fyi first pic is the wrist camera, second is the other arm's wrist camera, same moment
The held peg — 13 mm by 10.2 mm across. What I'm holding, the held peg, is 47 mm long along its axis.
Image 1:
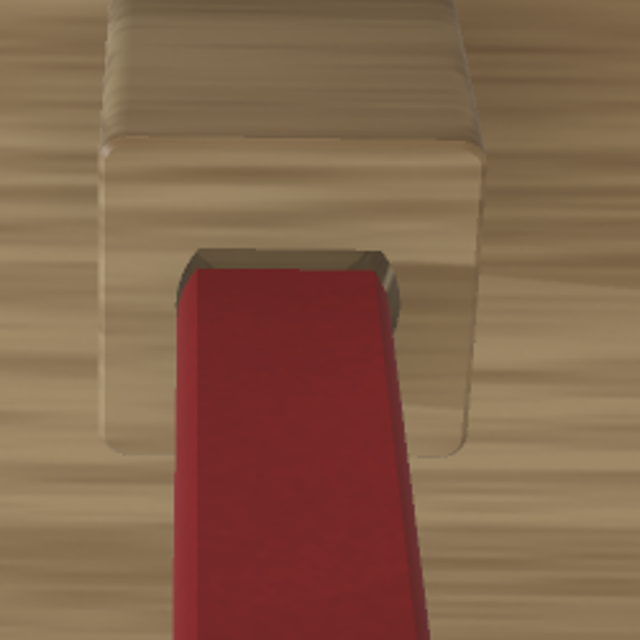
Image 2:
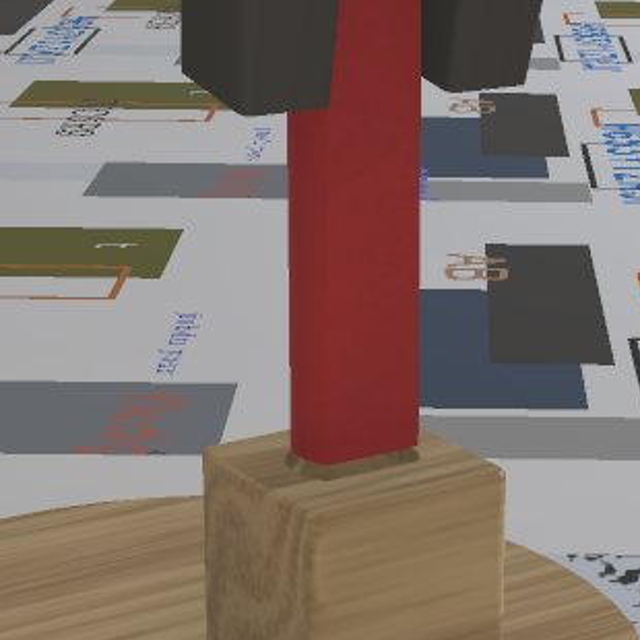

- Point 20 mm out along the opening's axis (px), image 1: [300, 518]
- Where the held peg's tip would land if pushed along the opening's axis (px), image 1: [283, 307]
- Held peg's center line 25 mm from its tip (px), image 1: [298, 600]
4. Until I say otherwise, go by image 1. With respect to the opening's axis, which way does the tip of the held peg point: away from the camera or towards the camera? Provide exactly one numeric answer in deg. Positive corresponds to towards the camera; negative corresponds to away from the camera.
0
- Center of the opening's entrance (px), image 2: [352, 458]
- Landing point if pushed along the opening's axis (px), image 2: [354, 458]
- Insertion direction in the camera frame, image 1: [0.00, -0.42, 0.91]
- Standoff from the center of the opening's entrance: 1.4 mm
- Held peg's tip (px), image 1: [283, 320]
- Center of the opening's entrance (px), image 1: [288, 306]
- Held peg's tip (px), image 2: [354, 445]
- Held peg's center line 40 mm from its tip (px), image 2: [353, 54]
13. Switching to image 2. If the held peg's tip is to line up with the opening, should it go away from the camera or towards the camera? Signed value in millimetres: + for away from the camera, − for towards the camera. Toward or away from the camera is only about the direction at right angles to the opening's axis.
-0.3
